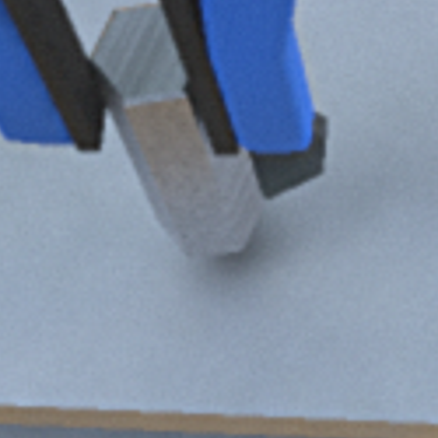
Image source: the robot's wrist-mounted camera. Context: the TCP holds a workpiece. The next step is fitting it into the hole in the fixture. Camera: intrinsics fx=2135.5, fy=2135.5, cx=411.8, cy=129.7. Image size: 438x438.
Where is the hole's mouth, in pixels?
(273, 144)
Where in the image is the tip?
(211, 213)
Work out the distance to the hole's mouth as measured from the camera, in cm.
20.5 cm
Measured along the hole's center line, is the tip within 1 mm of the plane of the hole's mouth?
no
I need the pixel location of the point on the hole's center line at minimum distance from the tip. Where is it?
(268, 126)
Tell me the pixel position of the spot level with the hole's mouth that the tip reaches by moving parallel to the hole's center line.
(218, 229)
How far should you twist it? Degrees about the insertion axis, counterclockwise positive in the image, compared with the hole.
+18
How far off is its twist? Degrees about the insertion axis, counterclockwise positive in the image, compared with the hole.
-18
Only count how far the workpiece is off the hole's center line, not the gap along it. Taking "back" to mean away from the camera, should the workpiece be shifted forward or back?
back
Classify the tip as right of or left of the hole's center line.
left
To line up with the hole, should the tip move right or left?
right
